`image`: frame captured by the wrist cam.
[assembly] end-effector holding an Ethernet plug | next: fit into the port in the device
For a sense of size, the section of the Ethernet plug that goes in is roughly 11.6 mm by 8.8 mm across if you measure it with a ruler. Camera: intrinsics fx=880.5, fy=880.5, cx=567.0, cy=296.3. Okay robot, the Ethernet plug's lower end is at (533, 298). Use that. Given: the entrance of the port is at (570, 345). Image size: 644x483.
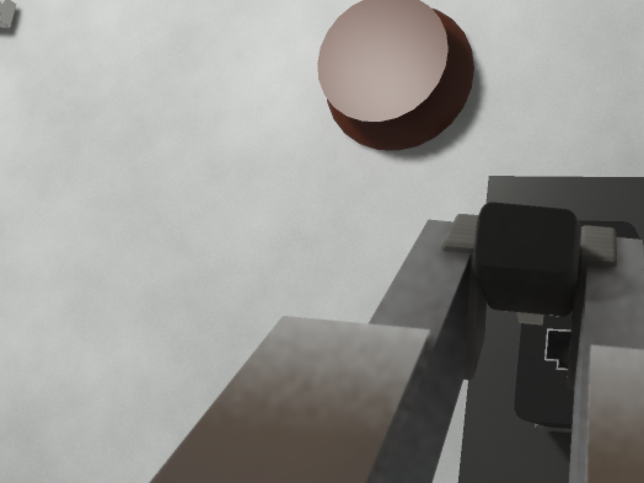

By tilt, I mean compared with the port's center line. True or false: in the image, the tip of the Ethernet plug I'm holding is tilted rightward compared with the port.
False

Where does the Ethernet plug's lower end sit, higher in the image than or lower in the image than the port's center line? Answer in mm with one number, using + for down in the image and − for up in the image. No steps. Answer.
-3.9

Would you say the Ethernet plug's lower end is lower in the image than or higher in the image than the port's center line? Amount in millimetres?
higher, 3.9 mm

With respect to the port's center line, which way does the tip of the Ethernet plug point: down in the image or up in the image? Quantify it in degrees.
up, 1°

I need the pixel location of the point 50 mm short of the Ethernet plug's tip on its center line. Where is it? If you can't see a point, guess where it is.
(526, 241)

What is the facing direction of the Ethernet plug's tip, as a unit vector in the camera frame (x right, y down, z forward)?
[-0.02, 0.18, 0.98]

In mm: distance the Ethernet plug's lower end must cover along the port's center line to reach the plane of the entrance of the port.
Can't tell exactly from nearly end-on: probably 27 to 51 mm. A look from the side would settle it.

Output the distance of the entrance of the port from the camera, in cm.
22.5 cm

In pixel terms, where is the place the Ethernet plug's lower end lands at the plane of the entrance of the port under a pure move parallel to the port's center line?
(570, 330)
